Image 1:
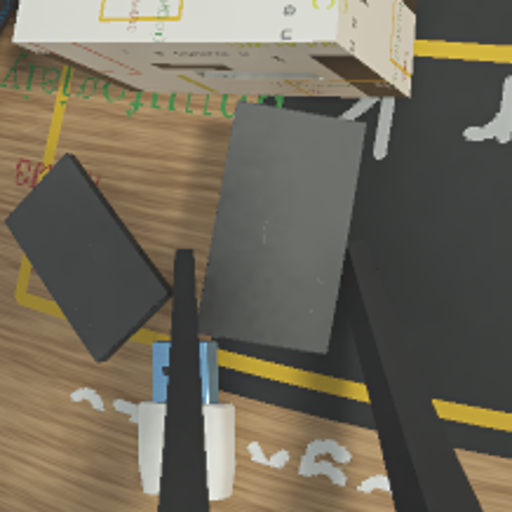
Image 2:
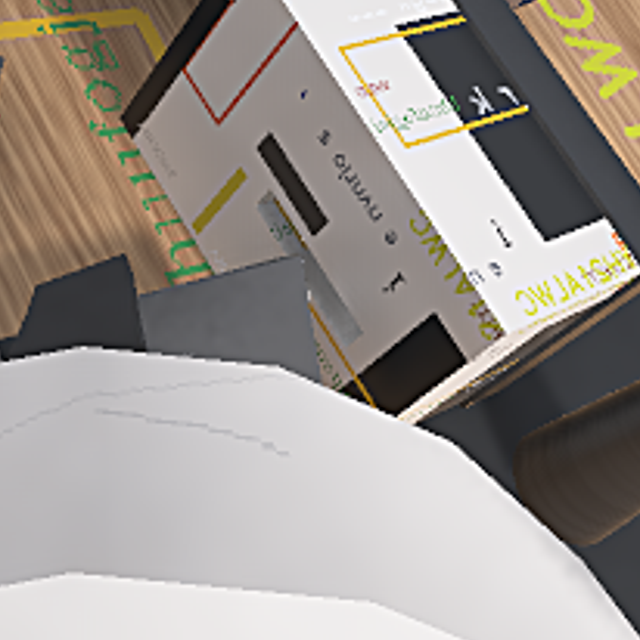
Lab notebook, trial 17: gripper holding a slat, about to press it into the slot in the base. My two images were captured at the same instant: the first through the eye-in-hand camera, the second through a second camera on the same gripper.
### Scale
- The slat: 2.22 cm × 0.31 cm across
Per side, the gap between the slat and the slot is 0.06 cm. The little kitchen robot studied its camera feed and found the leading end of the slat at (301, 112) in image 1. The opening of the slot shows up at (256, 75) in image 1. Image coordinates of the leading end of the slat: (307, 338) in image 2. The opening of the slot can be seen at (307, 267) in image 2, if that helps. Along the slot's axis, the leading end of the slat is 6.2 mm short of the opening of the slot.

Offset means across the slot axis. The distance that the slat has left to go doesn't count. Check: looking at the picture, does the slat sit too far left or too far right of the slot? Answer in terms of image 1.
Too far right
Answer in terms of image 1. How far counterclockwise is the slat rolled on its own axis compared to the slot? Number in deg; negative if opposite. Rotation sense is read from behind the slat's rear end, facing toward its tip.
-30
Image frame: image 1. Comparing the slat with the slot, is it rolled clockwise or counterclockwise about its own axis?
Clockwise
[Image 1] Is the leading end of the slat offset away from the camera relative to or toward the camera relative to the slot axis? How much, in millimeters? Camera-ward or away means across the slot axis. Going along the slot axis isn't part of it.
3.2 mm toward
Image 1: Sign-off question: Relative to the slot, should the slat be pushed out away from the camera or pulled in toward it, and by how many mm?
Out away from the camera, 3.2 mm
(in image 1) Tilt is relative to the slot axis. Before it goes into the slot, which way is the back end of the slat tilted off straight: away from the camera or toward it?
The back end is tilted 3° away from the camera.
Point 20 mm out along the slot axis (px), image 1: (243, 188)
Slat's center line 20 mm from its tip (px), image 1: (281, 228)
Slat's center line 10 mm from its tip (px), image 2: (249, 357)
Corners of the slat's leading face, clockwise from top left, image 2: (286, 255), (302, 255), (329, 421), (313, 419)
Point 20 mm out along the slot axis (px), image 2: (197, 308)
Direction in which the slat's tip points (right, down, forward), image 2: [0.81, -0.23, 0.54]
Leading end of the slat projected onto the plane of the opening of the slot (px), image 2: (340, 325)
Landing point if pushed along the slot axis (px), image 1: (304, 77)
